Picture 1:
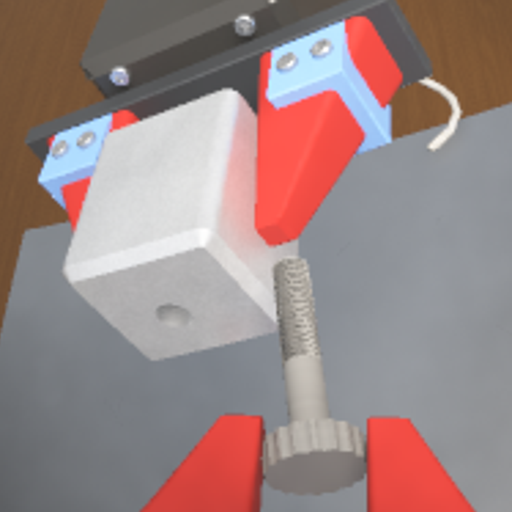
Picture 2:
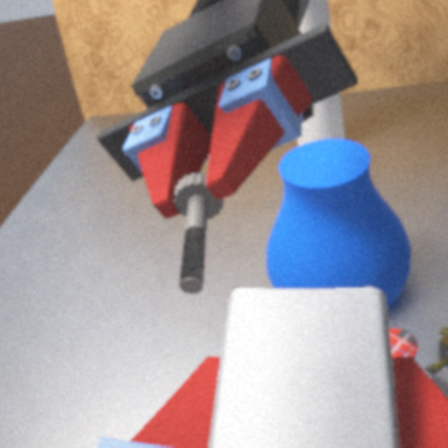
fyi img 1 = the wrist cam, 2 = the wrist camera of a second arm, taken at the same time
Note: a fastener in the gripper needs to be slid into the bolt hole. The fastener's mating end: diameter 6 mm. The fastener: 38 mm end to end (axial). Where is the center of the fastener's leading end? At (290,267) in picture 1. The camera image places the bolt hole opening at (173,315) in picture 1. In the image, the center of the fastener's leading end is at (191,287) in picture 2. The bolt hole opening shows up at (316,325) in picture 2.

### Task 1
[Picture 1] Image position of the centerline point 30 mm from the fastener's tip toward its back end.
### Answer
(310,424)
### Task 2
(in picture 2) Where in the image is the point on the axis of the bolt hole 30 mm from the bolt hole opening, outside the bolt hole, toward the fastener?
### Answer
(317,237)
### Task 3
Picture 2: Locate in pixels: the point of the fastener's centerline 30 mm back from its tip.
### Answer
(198,209)
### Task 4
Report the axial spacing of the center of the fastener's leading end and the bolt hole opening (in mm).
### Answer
4.4 mm
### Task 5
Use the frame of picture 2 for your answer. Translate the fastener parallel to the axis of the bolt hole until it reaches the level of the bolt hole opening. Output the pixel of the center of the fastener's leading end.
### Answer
(187,301)
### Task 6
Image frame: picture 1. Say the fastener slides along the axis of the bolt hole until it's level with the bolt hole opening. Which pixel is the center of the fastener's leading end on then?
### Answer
(291,247)
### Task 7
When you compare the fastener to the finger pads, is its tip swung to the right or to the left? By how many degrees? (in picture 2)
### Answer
Right, 8 degrees
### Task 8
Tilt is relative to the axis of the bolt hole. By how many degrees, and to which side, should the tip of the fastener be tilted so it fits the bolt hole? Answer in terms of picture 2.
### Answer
7° to the left
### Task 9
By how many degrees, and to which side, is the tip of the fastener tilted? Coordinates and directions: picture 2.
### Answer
7° to the right
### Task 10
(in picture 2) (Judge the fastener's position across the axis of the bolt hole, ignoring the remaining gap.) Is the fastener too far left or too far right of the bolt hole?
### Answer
left
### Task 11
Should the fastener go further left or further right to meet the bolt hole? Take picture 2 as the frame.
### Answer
right
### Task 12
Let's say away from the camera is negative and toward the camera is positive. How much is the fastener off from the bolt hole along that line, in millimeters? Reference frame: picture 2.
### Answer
+3.4 mm
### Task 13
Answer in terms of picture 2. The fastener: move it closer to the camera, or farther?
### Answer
Farther
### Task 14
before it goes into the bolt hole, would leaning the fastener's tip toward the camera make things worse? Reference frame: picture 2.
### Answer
yes
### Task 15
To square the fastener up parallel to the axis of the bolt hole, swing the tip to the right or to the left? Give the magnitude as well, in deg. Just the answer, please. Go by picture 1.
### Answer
Right, 8 degrees
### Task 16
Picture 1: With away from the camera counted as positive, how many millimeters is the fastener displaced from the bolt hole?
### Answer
-24.7 mm
